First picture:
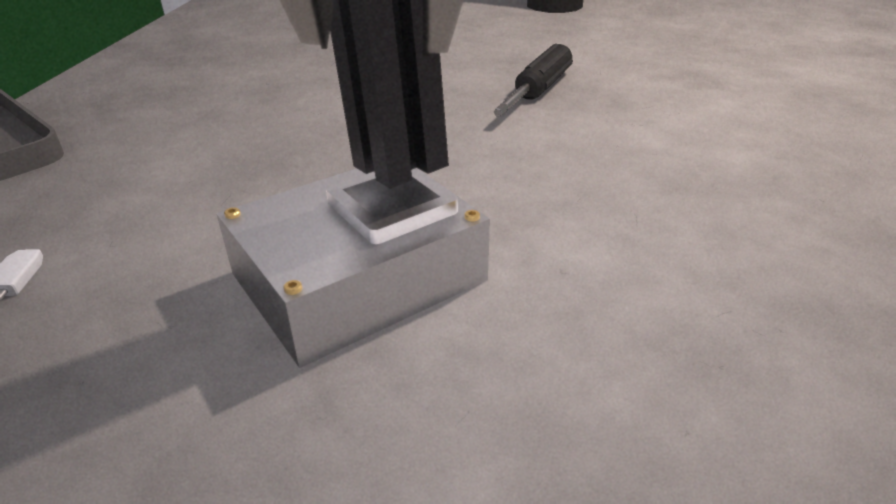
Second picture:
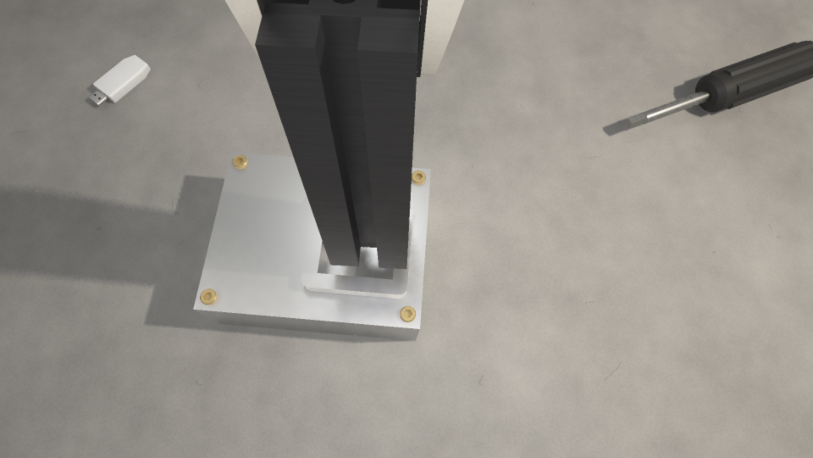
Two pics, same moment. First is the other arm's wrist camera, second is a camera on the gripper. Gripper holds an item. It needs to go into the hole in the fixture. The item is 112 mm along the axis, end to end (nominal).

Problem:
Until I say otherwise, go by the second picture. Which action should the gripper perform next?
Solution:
Swing the item's rear end 4.4° toward the camera, pivoting on its tip. Move the item 5.5 mm left and 1.3 mm away from the camera. Then push it straight in.
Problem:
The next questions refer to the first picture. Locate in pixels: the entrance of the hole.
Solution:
[391, 193]
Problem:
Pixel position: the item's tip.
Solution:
[400, 166]
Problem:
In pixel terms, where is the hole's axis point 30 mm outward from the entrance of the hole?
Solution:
[386, 129]
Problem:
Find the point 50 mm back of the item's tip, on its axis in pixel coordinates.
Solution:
[385, 49]
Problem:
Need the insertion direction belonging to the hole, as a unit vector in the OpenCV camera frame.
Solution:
[0.01, 0.81, 0.58]
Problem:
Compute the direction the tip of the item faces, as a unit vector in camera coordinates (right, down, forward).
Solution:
[0.07, 0.84, 0.55]
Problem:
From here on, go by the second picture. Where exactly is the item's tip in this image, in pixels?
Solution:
[371, 232]
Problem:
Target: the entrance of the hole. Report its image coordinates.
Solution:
[359, 240]
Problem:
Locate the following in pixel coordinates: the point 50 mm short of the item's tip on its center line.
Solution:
[364, 164]
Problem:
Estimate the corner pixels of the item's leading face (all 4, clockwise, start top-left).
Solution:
[338, 198], [410, 201], [406, 269], [330, 265]
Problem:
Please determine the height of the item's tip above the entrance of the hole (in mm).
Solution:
11.5 mm
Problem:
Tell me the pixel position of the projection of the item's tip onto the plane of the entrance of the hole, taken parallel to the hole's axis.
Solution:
[372, 242]
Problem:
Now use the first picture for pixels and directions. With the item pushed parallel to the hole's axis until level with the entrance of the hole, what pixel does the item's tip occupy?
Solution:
[402, 189]
